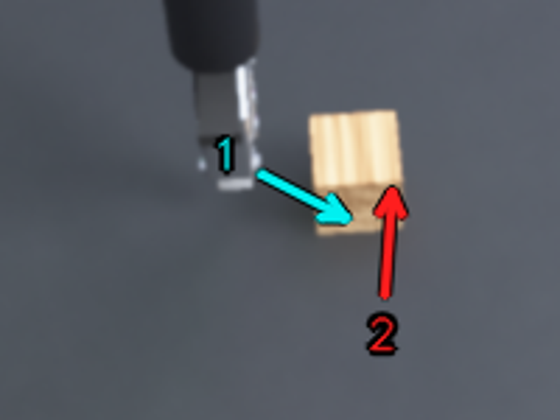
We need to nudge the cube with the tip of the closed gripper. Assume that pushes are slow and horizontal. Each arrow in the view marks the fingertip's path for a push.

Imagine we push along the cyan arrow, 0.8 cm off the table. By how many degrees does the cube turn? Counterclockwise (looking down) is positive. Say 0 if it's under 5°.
29

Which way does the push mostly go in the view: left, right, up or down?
right

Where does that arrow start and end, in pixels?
From [261, 174] to [345, 218]
